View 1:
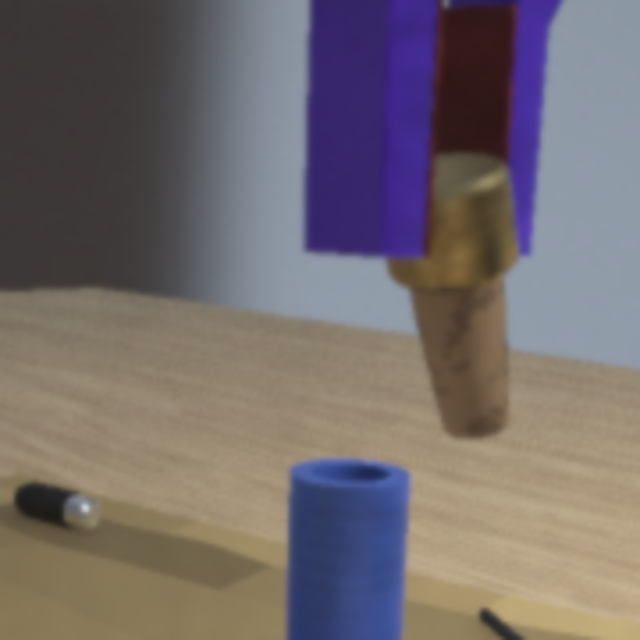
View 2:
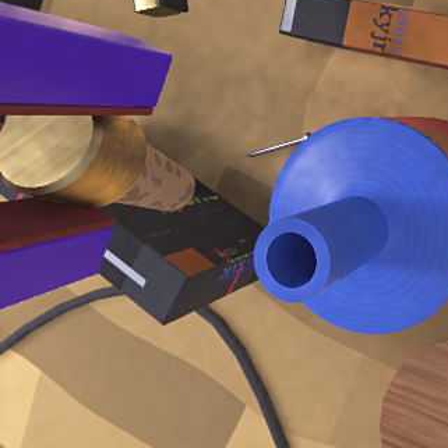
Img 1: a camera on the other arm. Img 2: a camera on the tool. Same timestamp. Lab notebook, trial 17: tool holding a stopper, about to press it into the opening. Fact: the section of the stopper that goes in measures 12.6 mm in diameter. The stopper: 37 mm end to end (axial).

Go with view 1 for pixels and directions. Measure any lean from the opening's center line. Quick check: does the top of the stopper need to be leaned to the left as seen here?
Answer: No.

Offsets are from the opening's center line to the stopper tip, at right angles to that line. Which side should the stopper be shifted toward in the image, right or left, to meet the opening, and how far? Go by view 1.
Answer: Left, 19 mm

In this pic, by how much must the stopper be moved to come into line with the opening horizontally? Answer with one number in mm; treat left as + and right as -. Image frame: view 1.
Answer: +19 mm

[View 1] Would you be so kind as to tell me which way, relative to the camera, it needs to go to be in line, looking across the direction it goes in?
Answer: Away from the camera

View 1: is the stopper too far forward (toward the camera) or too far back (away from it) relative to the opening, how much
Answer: too far forward, 20 mm

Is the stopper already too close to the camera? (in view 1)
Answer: Yes

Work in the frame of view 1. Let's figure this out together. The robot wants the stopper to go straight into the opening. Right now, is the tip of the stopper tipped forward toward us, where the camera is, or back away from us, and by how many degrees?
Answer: Back away from us, 18.5 degrees.

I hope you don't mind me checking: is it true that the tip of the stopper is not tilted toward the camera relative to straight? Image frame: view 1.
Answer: Yes
